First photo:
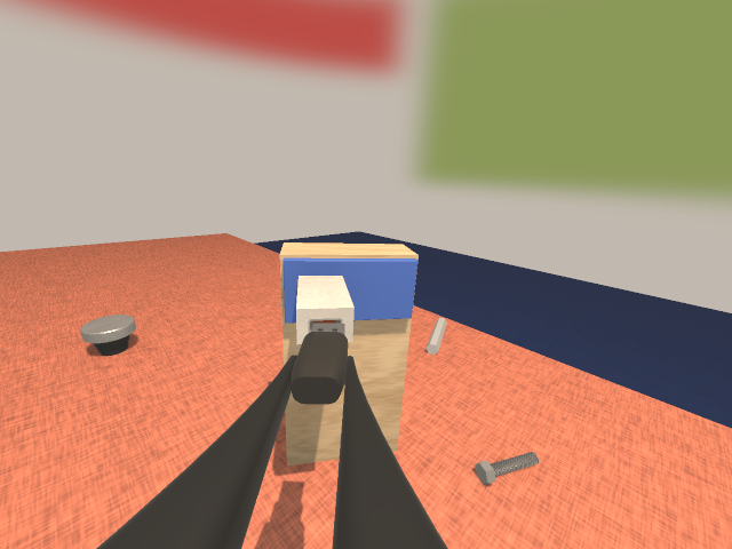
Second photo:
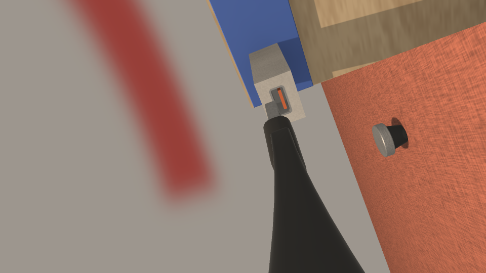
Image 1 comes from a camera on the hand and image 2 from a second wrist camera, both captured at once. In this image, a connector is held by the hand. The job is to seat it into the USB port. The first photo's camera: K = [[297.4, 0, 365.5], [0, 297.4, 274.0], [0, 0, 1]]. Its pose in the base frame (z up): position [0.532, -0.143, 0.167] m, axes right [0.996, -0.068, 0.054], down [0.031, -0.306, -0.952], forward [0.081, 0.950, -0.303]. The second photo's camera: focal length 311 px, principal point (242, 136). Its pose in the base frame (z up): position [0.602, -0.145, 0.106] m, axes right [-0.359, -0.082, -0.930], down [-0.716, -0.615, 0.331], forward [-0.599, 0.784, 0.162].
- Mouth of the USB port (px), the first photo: (325, 326)
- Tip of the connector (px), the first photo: (329, 328)
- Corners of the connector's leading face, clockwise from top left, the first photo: (313, 322), (344, 323), (344, 333), (313, 333)
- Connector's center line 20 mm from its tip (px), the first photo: (323, 356)
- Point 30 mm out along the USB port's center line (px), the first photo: (331, 369)
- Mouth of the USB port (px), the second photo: (280, 101)
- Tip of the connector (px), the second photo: (274, 112)
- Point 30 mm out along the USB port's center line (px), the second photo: (292, 136)
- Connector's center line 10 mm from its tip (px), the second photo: (278, 127)
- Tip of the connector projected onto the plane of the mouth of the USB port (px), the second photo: (271, 102)
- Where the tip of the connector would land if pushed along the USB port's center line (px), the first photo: (327, 317)
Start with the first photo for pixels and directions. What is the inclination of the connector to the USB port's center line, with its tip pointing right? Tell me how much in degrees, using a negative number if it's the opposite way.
10
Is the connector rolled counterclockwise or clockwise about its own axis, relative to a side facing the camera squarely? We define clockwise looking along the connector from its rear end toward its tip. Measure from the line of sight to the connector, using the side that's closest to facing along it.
Counterclockwise
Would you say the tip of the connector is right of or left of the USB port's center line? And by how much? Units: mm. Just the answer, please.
1.4 mm right
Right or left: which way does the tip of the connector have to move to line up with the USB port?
Left
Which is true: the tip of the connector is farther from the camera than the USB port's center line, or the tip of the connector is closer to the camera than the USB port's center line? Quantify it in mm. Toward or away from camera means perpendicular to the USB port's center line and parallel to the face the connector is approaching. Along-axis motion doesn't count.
3.8 mm closer
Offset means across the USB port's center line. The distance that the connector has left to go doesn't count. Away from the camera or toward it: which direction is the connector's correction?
Away from the camera.
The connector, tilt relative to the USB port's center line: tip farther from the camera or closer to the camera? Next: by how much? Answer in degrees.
2° farther
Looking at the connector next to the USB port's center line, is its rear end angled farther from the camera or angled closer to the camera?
Closer
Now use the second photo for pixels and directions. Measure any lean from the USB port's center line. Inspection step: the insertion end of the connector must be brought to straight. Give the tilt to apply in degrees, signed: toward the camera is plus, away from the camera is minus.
-10°
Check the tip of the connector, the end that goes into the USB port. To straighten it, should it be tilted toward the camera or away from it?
Away from it
